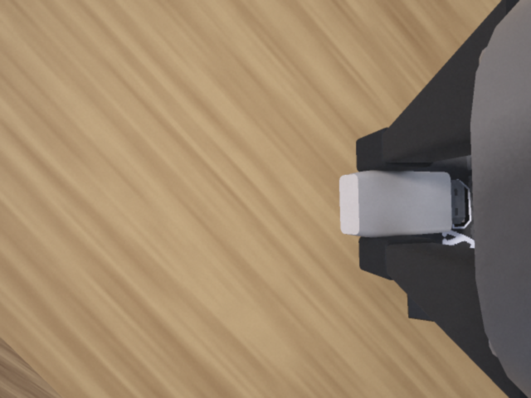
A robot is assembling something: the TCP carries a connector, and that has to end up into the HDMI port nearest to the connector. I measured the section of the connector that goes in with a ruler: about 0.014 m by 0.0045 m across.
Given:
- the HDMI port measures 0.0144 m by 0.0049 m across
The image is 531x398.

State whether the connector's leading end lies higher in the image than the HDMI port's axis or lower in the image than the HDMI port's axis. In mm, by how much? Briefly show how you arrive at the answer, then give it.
Tip at (459, 201), HDMI port at (460, 205)
Gap along the axis ≈ 3.5 mm
Pushed straight in, it lands at (462, 201)
Its miss has a component of 3.4 px up in the image
Scale that way ≈ 3.04 px/mm
Offset = 3.4 / 3.04 = 1.1 mm
So: higher, 1.1 mm
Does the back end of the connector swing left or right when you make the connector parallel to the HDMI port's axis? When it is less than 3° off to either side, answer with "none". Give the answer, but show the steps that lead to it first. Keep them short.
Tip at (459, 201)
30 mm back along its center line: (389, 203)
If it were straight, that would be at (426, 203)
The difference has a component of 40.2 px left
At about 3.58 px/mm, that's 40.2 / 3.58 = 11.2 mm
Its back end leans asin(11.2 / 30) = 22° that way, so its tip points right
So: right
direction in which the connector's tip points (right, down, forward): [0.89, -0.01, 0.46]
